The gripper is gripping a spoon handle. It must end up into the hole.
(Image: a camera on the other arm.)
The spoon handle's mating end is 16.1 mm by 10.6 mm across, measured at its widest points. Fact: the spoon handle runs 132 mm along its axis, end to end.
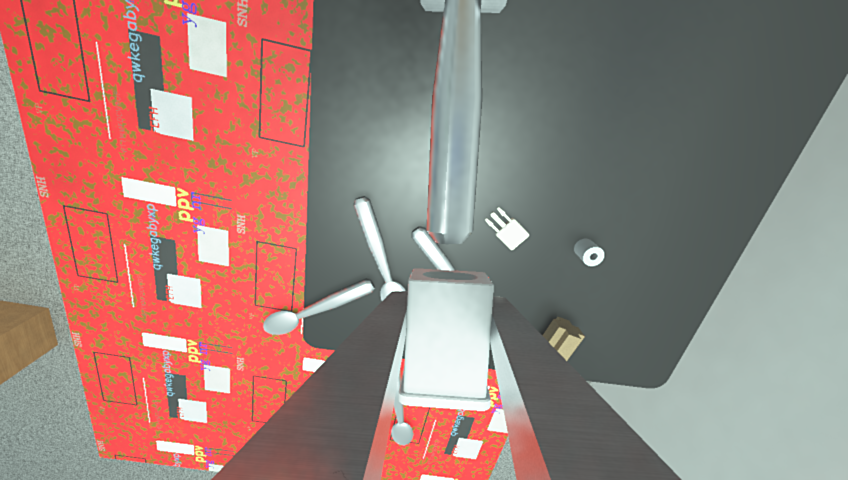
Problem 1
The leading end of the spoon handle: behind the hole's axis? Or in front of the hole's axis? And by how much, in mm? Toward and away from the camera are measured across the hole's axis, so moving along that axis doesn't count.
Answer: behind, 2.1 mm
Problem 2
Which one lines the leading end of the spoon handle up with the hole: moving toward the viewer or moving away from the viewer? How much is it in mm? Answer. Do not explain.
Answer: toward, 2.1 mm
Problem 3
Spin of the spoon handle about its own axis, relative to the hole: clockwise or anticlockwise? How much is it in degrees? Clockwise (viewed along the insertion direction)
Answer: anticlockwise, 23 degrees
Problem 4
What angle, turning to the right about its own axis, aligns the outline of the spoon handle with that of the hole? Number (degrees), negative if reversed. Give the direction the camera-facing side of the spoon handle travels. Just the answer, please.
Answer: -23
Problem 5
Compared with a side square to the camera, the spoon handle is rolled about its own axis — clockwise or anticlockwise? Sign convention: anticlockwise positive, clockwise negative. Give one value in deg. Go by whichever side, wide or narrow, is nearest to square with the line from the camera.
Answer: 24
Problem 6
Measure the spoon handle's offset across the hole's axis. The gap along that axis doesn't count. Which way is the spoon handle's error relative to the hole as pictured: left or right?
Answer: Left
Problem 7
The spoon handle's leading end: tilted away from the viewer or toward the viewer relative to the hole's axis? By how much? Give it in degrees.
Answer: away, 6 degrees
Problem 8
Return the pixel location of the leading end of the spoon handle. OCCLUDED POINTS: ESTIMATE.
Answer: (449, 242)
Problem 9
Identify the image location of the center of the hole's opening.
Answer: (450, 275)
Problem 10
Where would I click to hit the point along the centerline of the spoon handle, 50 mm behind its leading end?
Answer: (458, 83)
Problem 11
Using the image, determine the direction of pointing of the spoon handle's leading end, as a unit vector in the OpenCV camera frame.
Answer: [-0.04, 0.98, 0.19]
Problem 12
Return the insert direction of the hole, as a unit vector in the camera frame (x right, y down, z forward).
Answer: [-0.05, 0.99, 0.09]
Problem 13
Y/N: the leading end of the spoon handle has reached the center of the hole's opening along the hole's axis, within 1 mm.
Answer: no
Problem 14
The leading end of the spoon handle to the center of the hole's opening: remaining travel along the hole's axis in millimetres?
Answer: 10.9 mm
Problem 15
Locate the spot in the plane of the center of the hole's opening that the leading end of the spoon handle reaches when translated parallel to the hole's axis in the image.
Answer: (447, 274)
